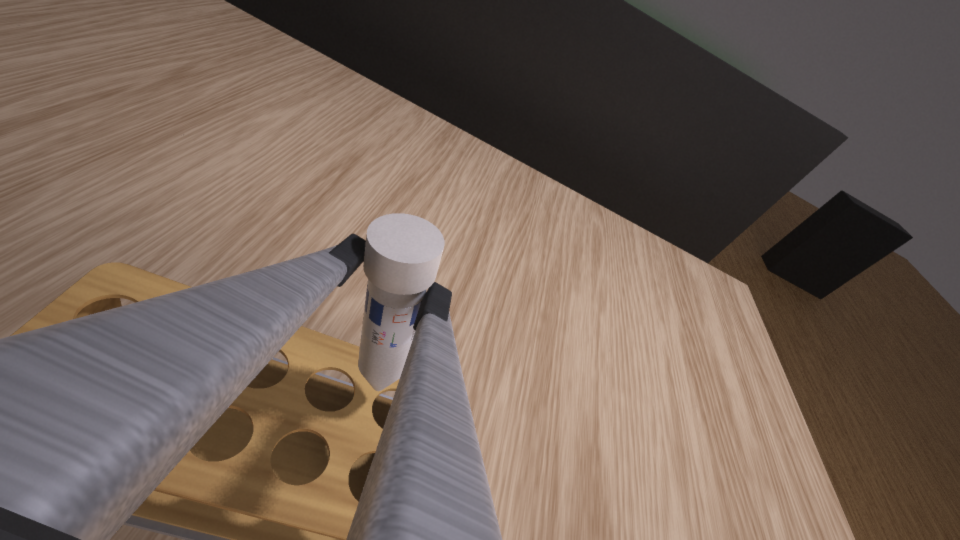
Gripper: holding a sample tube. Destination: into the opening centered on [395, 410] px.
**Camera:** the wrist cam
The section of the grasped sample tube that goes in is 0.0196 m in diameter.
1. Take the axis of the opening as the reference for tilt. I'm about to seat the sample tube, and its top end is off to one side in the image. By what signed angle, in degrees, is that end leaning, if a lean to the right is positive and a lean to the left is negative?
-9°

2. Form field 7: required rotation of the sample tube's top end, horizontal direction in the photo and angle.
Right, 9°

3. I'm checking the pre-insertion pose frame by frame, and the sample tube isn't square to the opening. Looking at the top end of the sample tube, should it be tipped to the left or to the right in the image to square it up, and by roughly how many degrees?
To the right, about 9°

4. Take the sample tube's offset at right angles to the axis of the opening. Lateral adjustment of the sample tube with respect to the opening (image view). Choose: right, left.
Right
